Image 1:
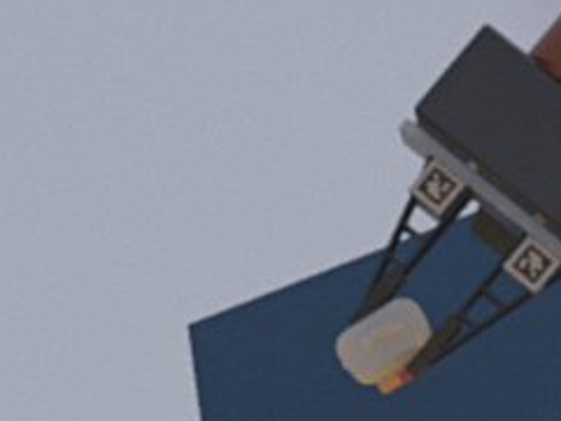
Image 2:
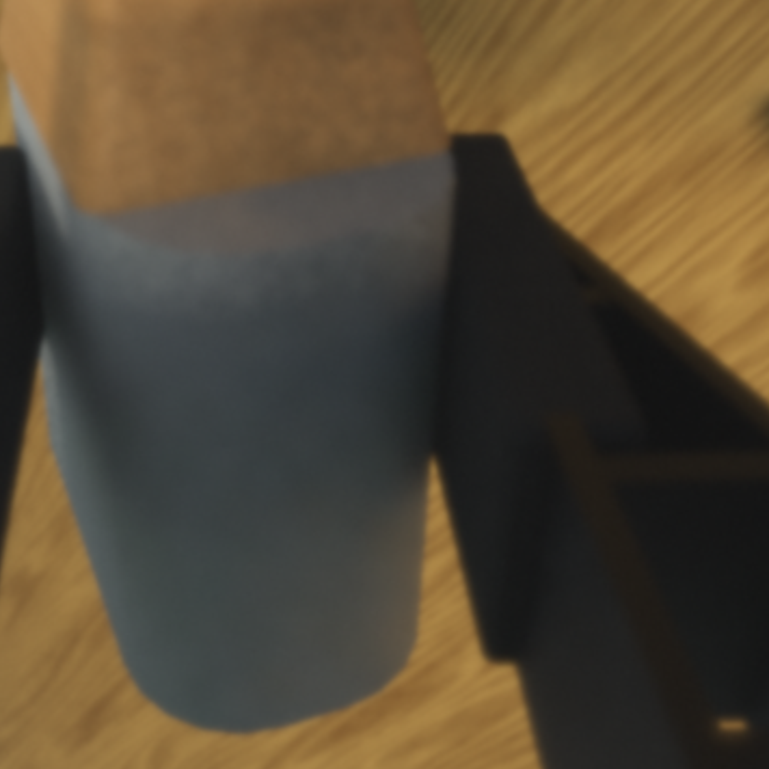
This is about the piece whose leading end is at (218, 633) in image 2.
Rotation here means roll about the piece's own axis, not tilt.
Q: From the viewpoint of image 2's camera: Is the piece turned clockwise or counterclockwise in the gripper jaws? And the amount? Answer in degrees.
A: Counterclockwise, 17.8 degrees
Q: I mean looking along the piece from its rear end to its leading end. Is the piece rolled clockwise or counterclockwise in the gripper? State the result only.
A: Counterclockwise
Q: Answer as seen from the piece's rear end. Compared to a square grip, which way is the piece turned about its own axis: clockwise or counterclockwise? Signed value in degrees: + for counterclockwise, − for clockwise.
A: 17.8
